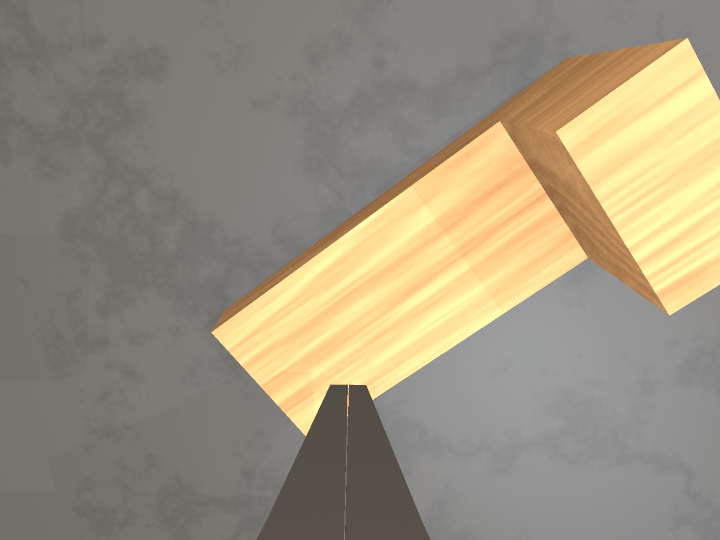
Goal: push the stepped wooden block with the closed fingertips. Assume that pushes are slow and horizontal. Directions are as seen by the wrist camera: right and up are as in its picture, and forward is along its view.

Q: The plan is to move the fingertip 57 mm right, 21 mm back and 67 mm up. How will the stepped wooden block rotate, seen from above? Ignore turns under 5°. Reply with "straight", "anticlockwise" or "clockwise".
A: straight

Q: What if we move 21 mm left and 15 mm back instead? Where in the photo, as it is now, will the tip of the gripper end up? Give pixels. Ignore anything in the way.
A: (254, 427)

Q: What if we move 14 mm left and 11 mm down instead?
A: (292, 452)

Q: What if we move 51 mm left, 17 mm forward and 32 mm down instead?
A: (167, 509)

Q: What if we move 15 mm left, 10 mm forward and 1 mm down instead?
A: (293, 405)

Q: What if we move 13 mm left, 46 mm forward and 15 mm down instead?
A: (311, 420)
